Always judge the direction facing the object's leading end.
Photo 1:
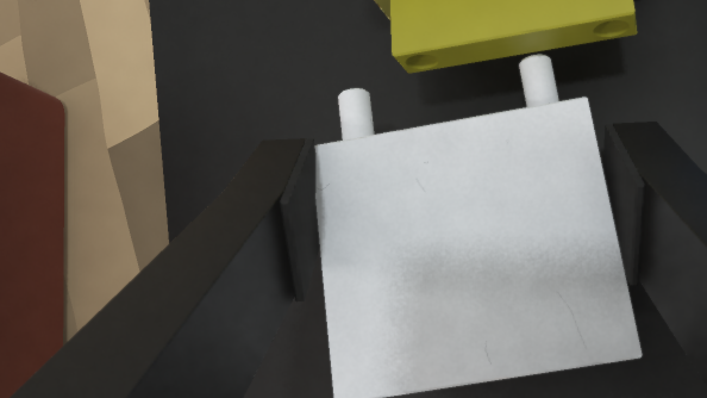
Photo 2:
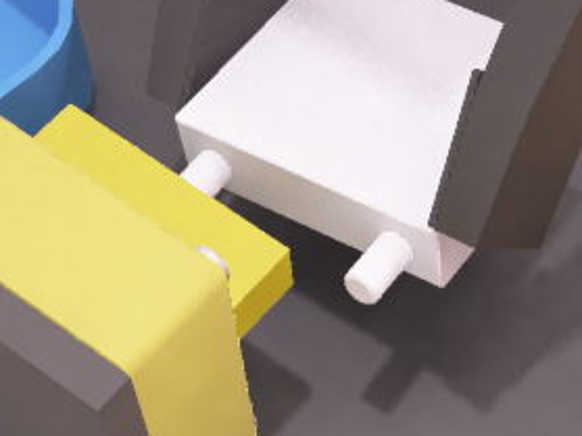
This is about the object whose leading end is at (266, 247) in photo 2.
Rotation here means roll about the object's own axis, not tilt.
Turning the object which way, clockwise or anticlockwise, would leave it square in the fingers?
anticlockwise
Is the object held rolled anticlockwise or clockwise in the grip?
clockwise
